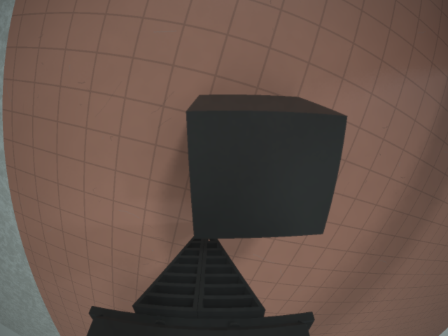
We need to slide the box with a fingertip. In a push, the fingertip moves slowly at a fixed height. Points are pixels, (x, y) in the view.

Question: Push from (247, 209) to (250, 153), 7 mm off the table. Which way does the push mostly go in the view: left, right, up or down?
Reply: up

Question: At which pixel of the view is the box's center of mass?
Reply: (256, 155)

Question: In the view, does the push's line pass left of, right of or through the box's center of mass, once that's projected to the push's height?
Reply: Through it

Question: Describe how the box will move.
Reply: It slides along with almost no turn.
